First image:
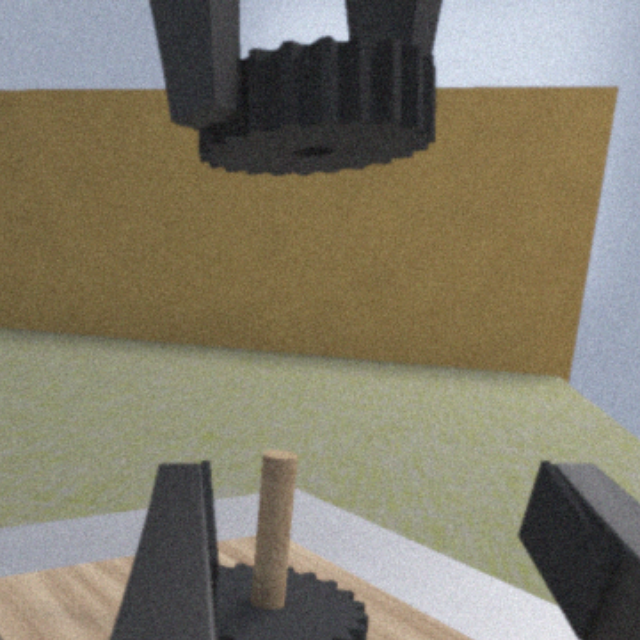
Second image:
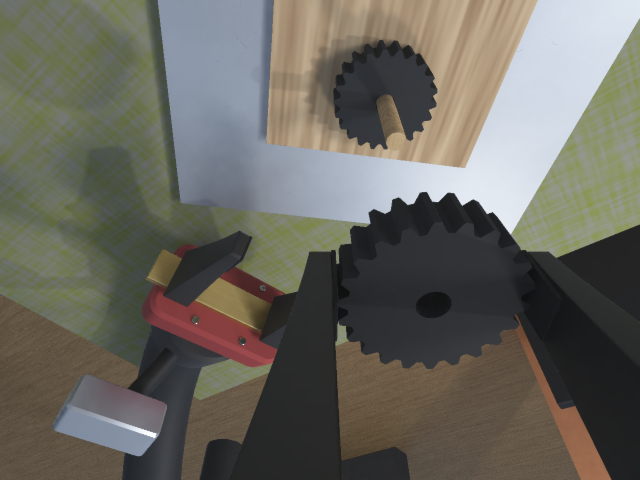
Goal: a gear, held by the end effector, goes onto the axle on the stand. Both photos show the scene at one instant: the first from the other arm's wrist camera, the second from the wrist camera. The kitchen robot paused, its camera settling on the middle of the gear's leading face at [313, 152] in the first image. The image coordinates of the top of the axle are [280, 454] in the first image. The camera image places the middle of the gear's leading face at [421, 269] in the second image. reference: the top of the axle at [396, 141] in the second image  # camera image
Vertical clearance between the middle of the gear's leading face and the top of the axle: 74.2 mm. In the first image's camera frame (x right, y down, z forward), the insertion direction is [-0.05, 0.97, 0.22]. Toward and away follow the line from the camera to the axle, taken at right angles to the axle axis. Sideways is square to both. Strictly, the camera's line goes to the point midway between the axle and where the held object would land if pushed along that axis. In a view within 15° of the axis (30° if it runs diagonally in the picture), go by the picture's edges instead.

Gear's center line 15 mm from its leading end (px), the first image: [313, 85]
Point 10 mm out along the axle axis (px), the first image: [283, 416]
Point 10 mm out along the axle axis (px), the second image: [399, 153]
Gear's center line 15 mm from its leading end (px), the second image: [432, 302]
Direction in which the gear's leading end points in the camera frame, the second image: [0.00, -0.54, 0.84]
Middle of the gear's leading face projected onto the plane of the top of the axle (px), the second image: [390, 150]
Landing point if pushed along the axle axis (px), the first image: [286, 459]
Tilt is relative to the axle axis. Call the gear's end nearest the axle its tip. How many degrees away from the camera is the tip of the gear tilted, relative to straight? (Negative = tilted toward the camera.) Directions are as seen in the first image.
-5.7°
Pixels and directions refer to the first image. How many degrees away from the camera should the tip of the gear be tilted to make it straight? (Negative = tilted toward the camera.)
5.7°
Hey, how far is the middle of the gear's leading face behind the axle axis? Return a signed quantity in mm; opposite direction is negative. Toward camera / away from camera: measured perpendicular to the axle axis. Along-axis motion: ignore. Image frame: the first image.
-4.5
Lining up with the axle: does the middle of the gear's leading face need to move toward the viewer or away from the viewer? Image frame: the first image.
Away
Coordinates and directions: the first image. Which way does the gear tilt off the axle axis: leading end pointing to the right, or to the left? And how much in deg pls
Right, 5.8°
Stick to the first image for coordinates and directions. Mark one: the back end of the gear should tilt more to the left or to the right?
right
